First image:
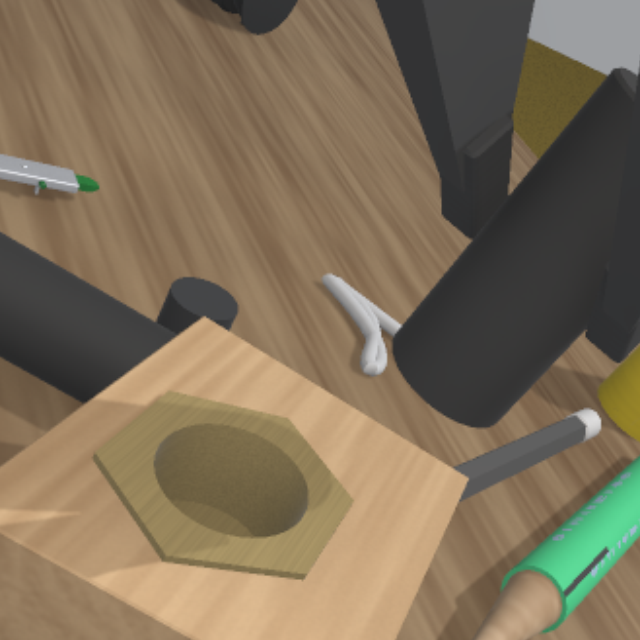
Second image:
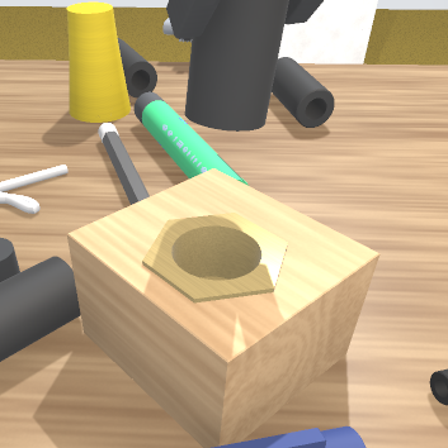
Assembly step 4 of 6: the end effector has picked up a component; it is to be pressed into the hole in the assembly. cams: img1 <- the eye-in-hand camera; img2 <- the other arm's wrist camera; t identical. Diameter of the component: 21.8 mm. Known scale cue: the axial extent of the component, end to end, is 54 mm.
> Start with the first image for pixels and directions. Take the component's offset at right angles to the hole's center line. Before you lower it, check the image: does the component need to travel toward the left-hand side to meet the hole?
Yes
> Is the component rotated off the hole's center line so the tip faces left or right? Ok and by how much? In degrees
left, 8°
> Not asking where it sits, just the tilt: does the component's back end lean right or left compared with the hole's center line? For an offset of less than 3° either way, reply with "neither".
right
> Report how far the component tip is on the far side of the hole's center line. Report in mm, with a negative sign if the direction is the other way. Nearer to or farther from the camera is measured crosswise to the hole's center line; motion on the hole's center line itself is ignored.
16.9
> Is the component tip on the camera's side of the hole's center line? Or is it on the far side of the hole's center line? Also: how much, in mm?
far side, 16.9 mm
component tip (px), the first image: [448, 376]
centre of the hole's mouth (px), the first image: [234, 478]
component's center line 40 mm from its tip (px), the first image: [610, 193]
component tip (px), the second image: [224, 117]
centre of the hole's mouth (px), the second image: [216, 251]
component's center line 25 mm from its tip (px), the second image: [240, 12]
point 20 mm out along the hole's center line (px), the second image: [221, 183]
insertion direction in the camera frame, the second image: [0.01, 0.73, 0.68]
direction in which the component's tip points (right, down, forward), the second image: [-0.09, 0.80, 0.60]
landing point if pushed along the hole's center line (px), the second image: [219, 198]
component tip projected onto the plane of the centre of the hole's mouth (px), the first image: [381, 480]
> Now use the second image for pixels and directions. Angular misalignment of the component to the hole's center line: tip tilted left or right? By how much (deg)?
left, 5°
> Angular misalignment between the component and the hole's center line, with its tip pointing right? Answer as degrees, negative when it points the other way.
-5
